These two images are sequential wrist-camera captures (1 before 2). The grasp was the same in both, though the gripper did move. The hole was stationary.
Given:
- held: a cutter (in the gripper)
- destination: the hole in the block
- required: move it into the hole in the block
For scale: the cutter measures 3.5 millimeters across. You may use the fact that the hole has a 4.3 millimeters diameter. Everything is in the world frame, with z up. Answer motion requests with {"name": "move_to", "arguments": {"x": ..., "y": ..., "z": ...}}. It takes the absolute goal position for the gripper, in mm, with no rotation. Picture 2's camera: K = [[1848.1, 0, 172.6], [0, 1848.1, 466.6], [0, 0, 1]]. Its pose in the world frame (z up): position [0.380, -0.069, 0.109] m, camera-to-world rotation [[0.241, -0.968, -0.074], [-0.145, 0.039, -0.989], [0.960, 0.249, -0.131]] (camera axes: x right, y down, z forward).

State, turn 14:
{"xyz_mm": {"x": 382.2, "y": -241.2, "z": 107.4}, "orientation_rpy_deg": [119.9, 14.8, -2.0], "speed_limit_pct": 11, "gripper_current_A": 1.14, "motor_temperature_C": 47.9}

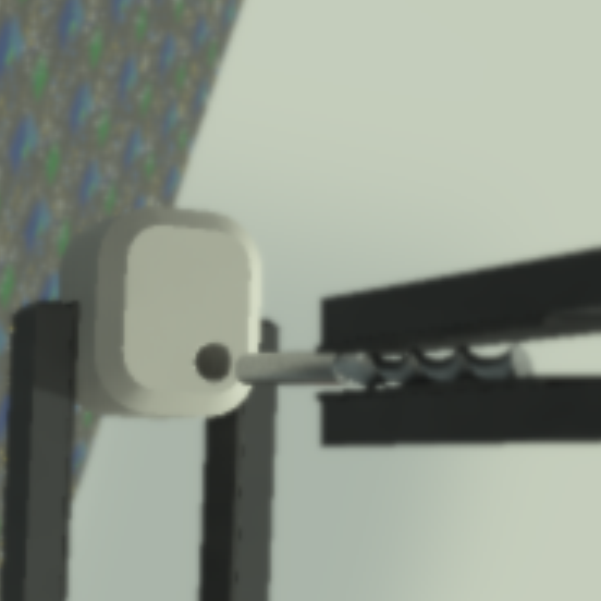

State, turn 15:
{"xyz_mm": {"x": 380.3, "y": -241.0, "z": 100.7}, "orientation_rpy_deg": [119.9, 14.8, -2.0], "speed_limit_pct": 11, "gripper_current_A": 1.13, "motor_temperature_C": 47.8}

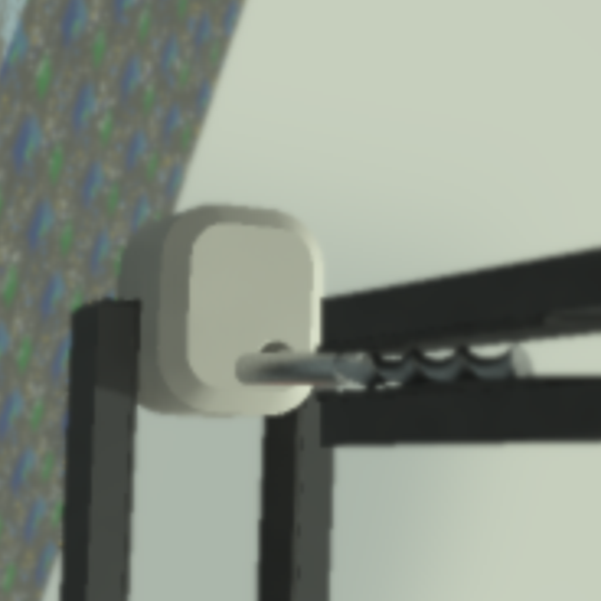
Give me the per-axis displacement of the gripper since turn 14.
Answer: {"x": -1.9, "y": 0.2, "z": -6.7}
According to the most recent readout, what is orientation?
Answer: [119.9, 14.8, -2.0]
